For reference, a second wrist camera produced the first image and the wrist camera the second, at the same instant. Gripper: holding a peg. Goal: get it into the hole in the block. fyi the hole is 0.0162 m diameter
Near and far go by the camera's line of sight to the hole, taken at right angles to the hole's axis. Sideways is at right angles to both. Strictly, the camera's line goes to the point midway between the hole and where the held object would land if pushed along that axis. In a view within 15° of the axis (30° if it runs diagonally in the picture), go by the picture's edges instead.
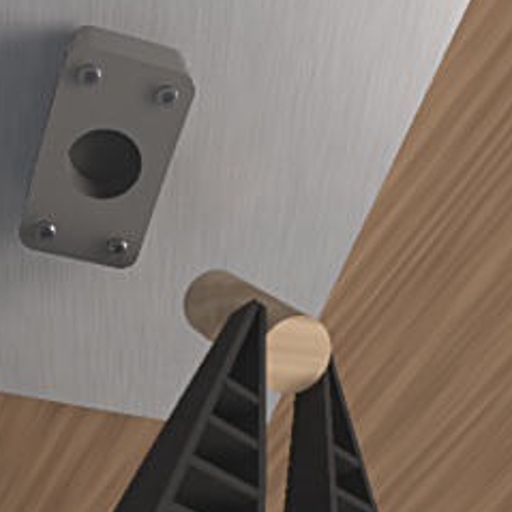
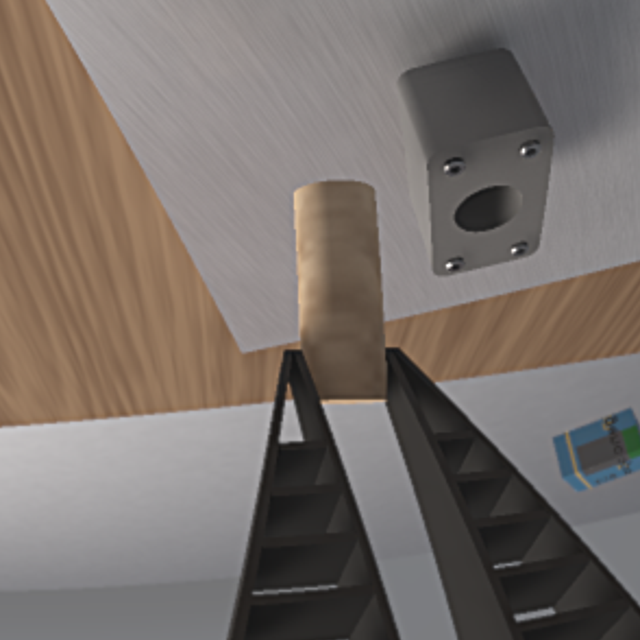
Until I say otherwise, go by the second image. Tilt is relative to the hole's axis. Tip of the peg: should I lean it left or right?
Left.
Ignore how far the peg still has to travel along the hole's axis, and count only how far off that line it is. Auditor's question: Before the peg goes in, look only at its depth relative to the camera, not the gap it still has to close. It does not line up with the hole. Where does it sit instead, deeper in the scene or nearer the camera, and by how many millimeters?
Nearer the camera, 28.5 mm
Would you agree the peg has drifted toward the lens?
Yes
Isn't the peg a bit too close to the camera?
Yes
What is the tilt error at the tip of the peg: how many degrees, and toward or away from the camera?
17.7° toward the camera
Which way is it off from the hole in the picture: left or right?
Left
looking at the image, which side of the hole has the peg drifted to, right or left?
left
